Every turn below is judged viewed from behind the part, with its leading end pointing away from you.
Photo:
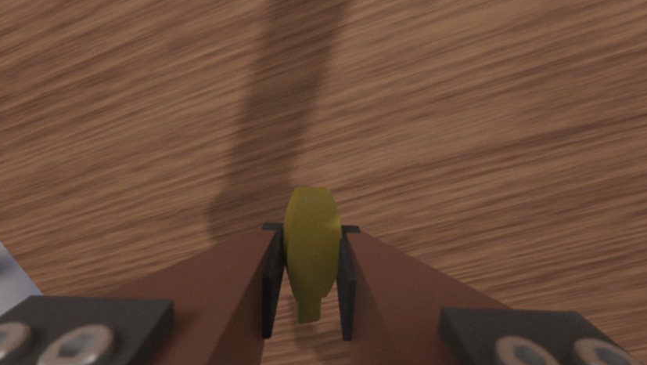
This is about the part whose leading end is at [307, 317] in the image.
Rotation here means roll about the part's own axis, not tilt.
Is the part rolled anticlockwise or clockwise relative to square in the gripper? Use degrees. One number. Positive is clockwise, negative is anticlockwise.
-14.5
